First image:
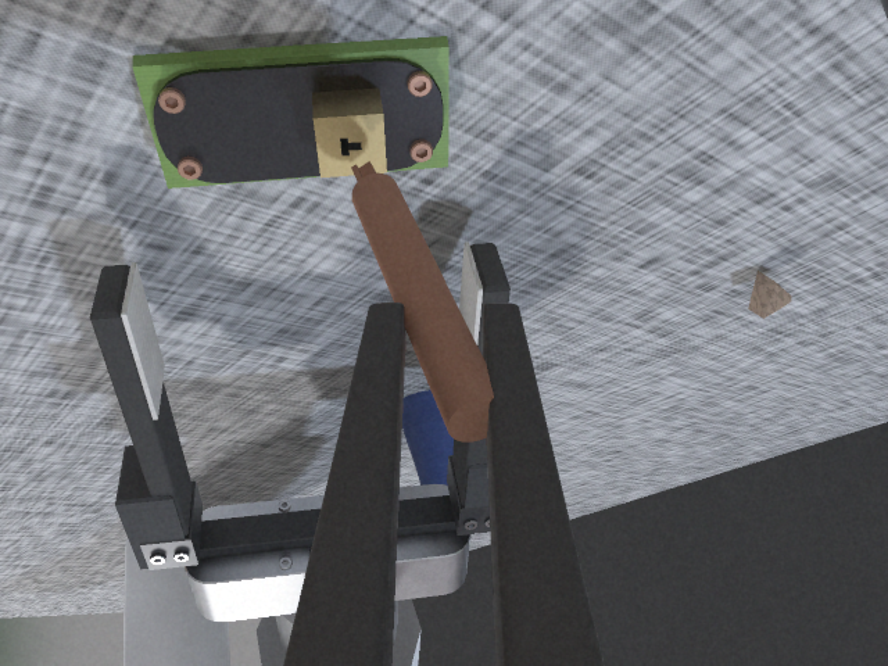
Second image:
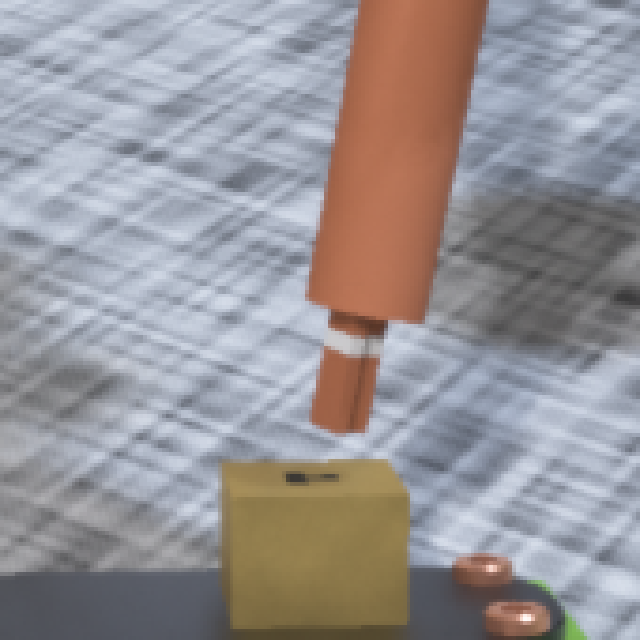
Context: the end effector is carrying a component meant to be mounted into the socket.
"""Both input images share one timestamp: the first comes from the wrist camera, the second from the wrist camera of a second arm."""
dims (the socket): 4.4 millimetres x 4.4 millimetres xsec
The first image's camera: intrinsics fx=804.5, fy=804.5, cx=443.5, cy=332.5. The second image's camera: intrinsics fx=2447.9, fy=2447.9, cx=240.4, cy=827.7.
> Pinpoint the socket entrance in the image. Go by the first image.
(351, 146)

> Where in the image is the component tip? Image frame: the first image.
(363, 168)

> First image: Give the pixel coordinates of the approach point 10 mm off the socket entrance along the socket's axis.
(353, 172)

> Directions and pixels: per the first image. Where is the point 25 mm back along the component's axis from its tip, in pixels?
(393, 235)

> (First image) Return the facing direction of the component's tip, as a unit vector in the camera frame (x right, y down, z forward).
[-0.31, -0.67, 0.67]

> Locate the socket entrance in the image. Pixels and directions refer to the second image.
(312, 477)

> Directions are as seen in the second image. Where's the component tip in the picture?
(341, 430)

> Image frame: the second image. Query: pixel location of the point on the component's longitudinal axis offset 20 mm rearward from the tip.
(387, 192)

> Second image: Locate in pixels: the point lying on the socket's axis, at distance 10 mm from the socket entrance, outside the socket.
(313, 362)

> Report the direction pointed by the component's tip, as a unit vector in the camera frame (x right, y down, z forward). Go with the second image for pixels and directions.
[-0.18, 0.93, 0.32]

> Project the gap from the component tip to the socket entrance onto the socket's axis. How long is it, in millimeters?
4.6 mm

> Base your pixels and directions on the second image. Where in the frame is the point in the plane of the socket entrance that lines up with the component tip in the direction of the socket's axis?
(340, 484)

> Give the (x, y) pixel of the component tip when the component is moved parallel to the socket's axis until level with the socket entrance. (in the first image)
(362, 156)

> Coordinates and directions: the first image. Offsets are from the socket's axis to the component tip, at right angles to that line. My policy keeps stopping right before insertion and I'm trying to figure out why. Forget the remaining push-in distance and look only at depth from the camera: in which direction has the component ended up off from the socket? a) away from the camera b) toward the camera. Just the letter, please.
a

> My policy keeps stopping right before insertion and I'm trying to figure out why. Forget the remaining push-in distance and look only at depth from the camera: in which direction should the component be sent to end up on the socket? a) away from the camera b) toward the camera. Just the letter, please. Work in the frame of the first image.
b

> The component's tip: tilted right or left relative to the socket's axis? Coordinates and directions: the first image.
Left

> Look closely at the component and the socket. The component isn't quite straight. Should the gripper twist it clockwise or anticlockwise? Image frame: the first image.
clockwise

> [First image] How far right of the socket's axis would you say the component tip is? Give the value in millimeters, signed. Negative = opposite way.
2.1
